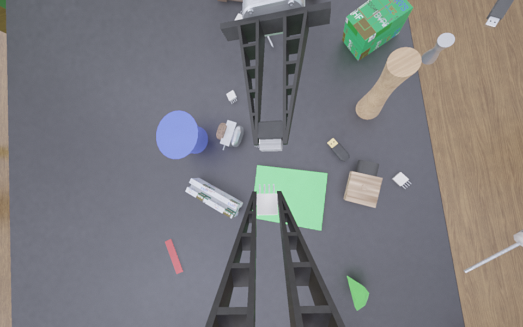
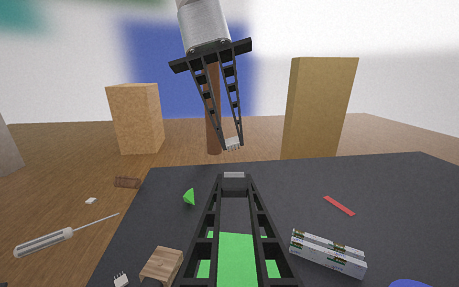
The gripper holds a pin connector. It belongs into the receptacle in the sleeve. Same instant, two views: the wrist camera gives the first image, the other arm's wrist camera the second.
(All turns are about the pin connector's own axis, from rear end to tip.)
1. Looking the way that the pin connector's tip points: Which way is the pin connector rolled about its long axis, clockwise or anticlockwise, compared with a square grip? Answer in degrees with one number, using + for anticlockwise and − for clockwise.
-2
